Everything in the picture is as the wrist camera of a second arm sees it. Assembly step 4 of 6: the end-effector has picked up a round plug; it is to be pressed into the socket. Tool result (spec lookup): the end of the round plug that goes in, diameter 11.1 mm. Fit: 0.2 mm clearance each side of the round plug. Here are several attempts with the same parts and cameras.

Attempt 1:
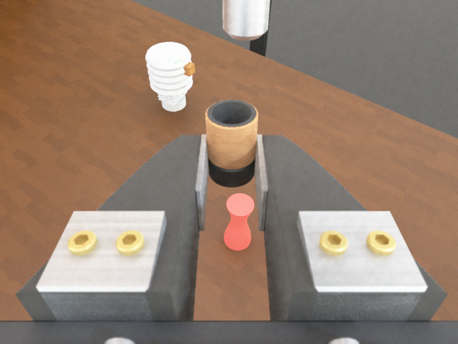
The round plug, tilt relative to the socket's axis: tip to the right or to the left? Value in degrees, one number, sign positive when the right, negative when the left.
0

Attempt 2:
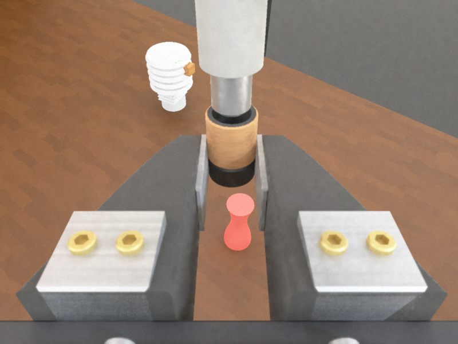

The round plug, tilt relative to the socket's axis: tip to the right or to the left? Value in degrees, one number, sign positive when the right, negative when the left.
0

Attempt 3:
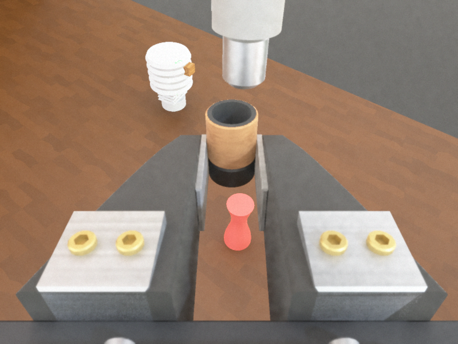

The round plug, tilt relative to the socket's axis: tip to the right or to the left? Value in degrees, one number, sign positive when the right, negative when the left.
-2

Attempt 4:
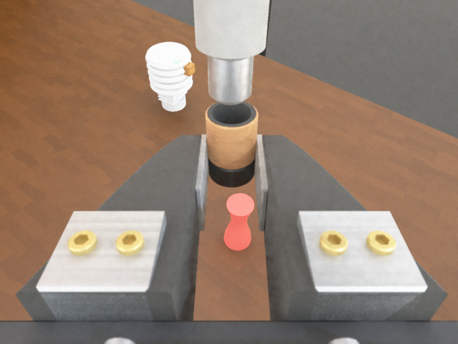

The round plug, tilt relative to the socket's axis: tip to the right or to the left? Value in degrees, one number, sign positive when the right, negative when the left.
-1

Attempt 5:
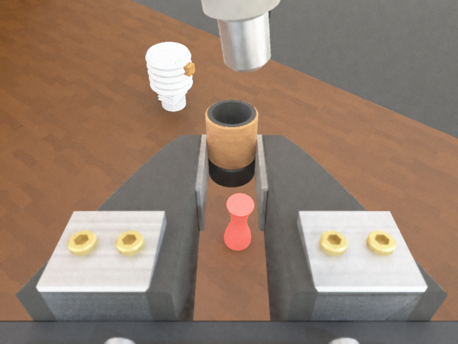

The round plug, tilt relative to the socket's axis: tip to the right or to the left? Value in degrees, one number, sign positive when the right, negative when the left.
8

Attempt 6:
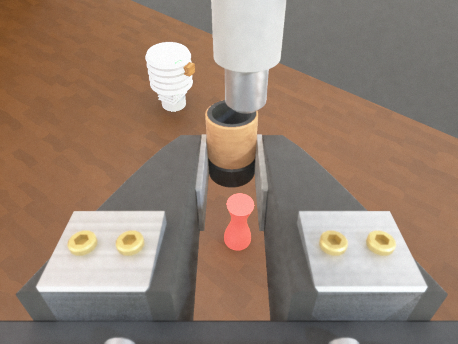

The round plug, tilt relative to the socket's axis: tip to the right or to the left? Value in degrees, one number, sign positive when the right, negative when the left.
0

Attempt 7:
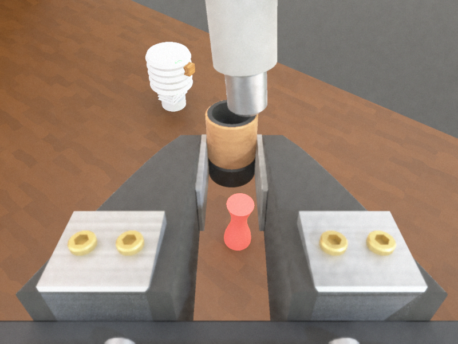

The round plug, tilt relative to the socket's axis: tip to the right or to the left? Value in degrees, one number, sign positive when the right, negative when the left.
5

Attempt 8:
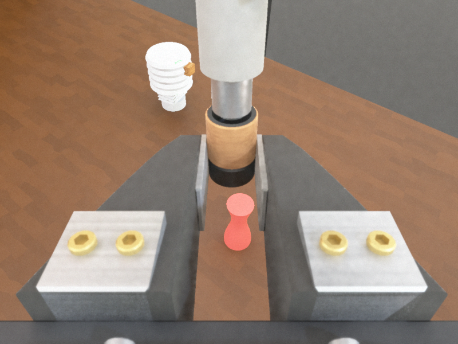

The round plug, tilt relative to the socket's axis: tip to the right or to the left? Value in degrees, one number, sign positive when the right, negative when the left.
0
